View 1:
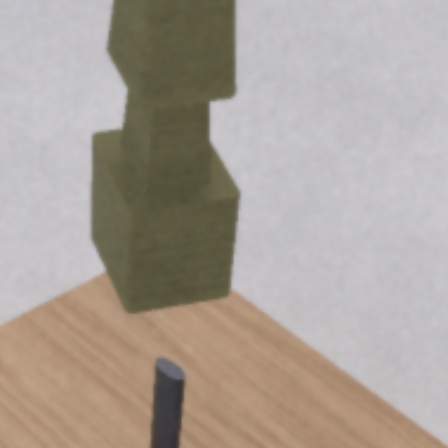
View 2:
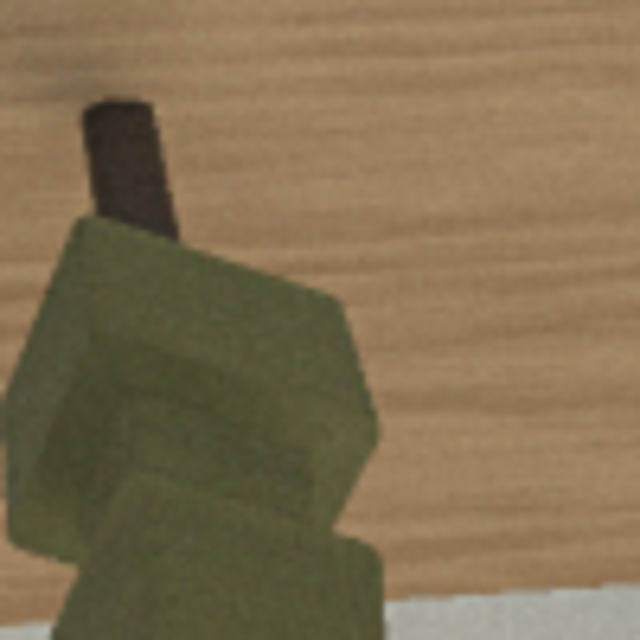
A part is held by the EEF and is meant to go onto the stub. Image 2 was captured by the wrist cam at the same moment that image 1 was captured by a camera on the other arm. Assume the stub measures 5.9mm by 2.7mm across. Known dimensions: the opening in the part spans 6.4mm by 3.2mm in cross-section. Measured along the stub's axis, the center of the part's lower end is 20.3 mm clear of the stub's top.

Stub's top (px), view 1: (170, 368)
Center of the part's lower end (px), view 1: (158, 266)
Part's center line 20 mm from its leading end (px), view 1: (166, 136)
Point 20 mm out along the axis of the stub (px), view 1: (178, 258)
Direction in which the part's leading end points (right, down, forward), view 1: [-0.04, 0.66, 0.75]
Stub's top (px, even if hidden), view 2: (144, 271)
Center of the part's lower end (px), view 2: (168, 357)
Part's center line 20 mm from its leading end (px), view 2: (197, 519)
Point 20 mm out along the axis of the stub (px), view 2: (167, 405)
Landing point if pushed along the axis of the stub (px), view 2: (144, 225)
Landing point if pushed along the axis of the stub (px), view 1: (152, 378)

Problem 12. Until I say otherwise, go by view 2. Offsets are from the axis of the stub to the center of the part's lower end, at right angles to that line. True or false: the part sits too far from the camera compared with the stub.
False

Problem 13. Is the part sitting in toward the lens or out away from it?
in

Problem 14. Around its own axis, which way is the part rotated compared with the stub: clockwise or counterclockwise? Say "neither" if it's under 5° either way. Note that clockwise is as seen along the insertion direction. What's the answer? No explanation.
Clockwise
